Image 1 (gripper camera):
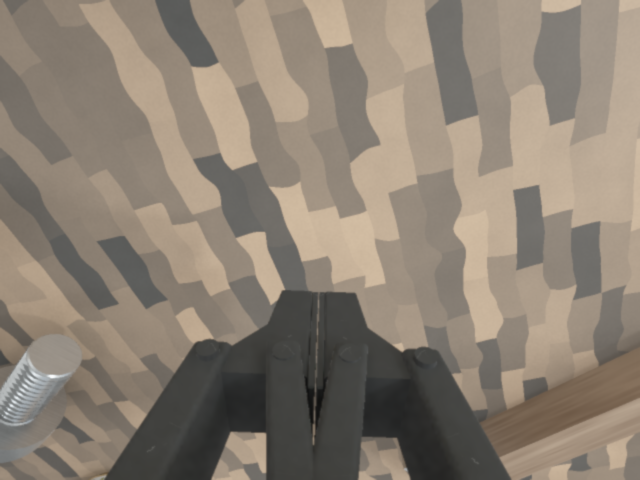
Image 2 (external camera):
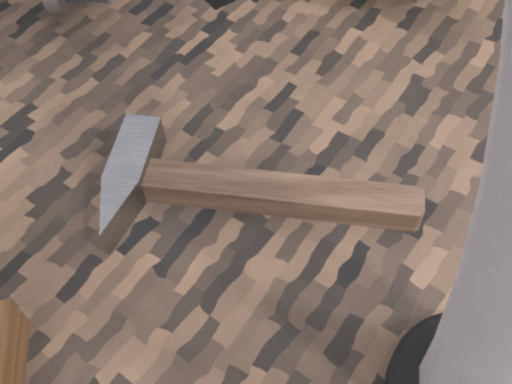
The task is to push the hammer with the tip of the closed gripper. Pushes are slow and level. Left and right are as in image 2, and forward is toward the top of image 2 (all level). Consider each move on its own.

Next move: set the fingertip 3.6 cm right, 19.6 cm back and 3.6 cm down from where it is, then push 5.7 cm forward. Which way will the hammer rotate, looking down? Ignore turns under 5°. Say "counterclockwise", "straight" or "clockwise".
counterclockwise

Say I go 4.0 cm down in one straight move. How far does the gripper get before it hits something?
All the way

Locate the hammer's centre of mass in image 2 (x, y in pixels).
[146, 173]
